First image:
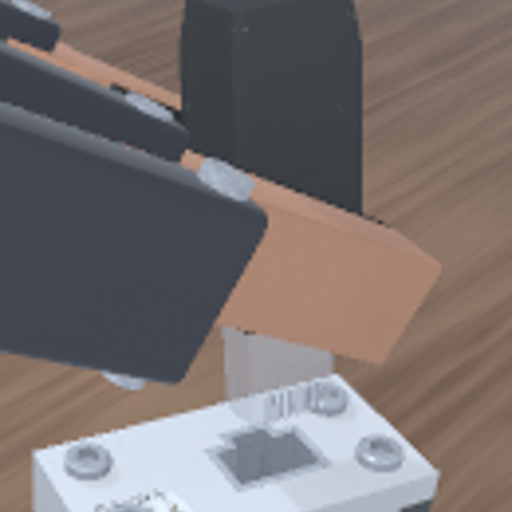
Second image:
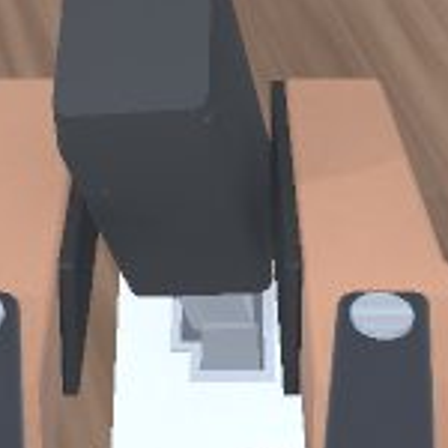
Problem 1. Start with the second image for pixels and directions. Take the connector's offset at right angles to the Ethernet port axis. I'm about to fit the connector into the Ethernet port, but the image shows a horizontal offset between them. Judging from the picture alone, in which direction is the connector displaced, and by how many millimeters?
Left, 0.9 mm.

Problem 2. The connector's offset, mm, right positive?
-0.9 mm

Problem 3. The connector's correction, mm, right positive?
0.9 mm

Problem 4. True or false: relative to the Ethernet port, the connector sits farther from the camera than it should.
True

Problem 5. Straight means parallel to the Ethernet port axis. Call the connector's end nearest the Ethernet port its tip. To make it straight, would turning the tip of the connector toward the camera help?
Yes

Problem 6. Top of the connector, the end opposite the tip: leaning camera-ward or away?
Camera-ward

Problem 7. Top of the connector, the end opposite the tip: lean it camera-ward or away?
Away

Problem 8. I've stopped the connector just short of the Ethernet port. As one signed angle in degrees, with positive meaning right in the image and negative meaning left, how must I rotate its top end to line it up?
9°
